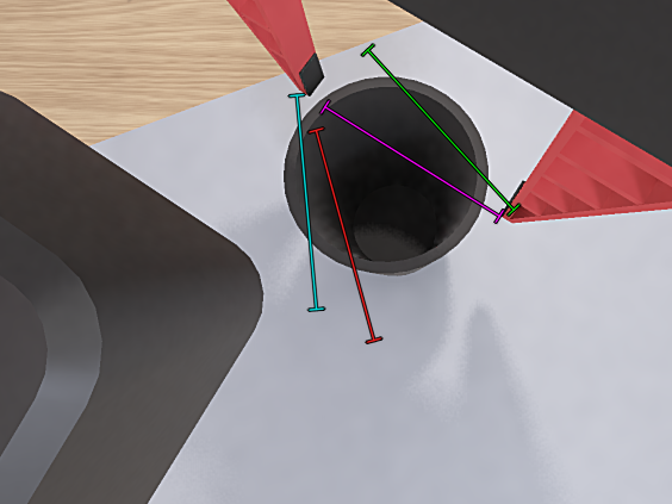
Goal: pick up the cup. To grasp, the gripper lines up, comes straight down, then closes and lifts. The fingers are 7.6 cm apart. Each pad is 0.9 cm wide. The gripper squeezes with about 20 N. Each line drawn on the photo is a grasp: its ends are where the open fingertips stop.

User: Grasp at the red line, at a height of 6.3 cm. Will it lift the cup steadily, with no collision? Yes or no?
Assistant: No
